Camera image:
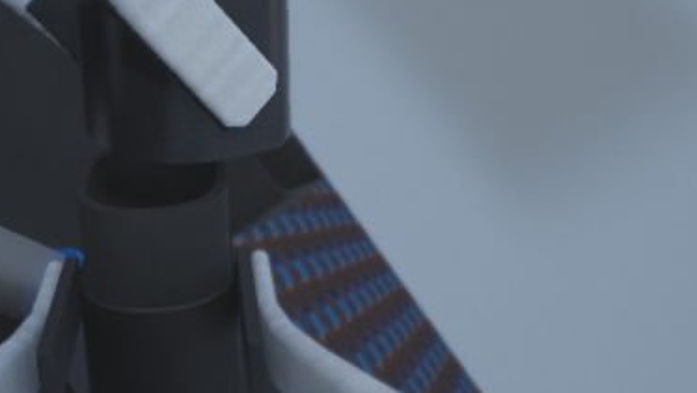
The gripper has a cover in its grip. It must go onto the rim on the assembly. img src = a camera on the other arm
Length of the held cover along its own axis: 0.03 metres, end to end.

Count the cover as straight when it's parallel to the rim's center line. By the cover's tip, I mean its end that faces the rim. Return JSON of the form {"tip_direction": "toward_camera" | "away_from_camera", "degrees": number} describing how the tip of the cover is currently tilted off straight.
{"tip_direction": "toward_camera", "degrees": 3}

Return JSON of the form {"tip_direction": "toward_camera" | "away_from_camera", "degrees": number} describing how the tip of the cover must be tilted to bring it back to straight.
{"tip_direction": "away_from_camera", "degrees": 3}

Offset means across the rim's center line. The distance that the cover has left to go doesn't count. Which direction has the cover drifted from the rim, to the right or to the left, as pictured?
It has drifted to the right.

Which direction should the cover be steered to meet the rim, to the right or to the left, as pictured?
It should be steered to the left.

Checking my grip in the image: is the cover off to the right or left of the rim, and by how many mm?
Right, 6.5 mm
